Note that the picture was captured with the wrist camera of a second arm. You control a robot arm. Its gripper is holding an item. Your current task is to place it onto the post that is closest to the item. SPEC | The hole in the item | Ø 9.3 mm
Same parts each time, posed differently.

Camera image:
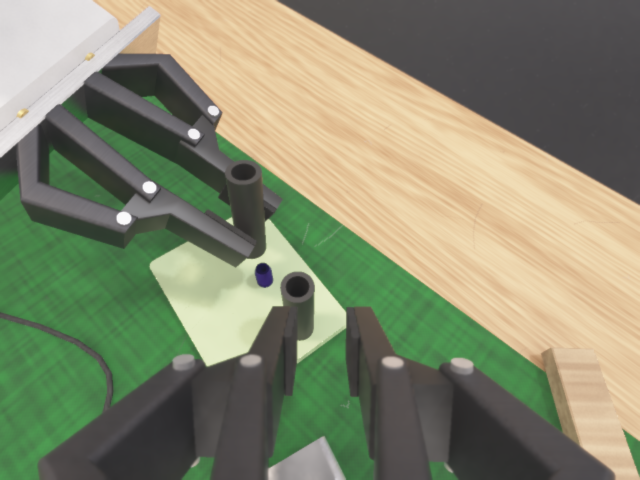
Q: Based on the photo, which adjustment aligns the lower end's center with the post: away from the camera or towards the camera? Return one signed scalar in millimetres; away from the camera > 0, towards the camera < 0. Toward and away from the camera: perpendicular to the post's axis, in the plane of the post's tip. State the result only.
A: -3.3

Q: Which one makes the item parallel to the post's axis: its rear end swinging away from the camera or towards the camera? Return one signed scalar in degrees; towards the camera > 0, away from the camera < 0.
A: 5

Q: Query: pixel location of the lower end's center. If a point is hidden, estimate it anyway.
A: (251, 247)

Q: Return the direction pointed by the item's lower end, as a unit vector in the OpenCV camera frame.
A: [-0.06, 0.61, 0.79]

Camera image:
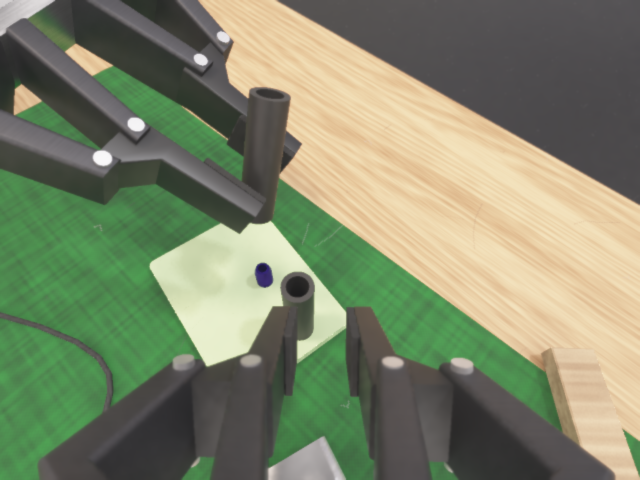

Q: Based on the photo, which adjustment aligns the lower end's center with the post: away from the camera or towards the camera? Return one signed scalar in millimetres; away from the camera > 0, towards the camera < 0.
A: 1.8

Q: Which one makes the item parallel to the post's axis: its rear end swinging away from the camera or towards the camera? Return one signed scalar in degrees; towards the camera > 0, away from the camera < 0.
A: 18

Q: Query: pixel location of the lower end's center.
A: (256, 214)

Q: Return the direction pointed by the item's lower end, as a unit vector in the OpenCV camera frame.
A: [-0.18, 0.78, 0.60]

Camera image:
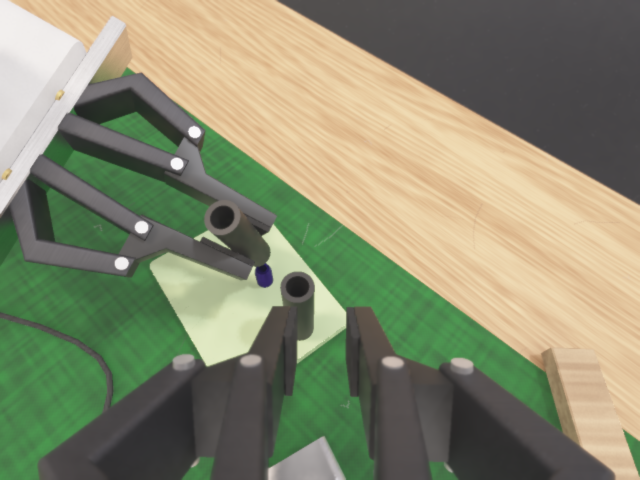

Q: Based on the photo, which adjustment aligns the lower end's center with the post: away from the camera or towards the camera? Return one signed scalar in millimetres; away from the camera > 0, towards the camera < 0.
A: -2.1

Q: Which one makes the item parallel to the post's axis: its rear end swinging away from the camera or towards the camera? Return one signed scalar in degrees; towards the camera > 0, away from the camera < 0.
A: -12

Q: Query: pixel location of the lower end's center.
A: (257, 253)

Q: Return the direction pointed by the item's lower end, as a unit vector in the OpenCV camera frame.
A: [0.13, 0.30, 0.95]

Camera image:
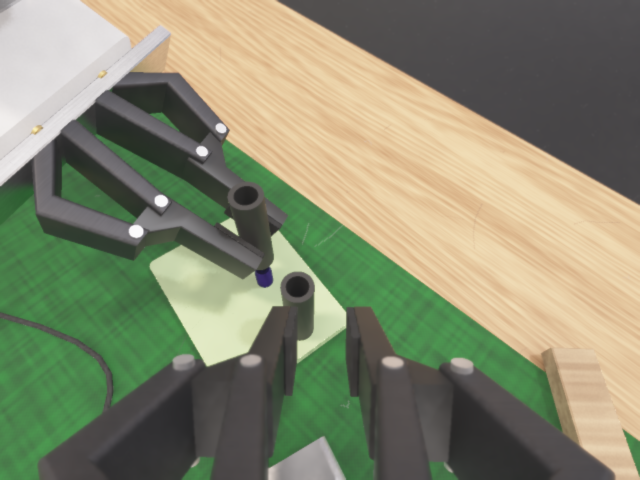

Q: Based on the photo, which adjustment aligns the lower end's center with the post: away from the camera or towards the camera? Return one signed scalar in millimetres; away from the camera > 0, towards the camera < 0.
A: 0.0

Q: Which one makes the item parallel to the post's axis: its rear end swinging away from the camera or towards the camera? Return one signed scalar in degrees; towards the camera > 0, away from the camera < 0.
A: 0

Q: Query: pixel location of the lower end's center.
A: (260, 257)

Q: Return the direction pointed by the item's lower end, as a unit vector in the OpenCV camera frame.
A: [0.00, 0.52, 0.85]

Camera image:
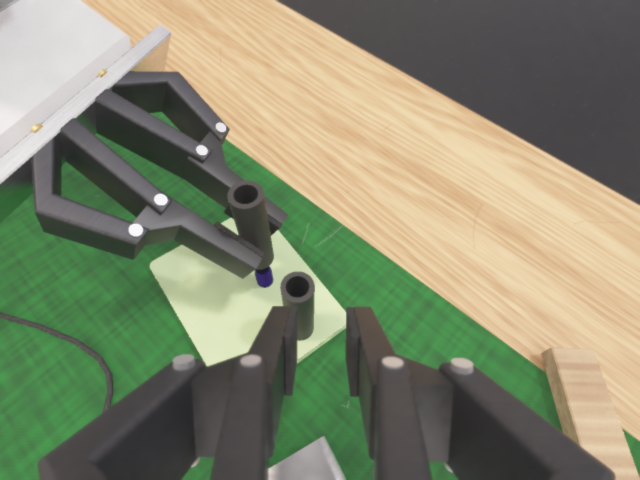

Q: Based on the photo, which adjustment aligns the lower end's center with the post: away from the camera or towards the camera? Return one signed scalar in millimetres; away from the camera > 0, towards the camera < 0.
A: 0.0

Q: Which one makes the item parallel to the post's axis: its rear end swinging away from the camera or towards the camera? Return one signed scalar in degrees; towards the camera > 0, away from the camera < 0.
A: 0

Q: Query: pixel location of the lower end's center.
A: (259, 257)

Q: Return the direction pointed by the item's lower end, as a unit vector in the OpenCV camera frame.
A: [0.00, 0.53, 0.85]
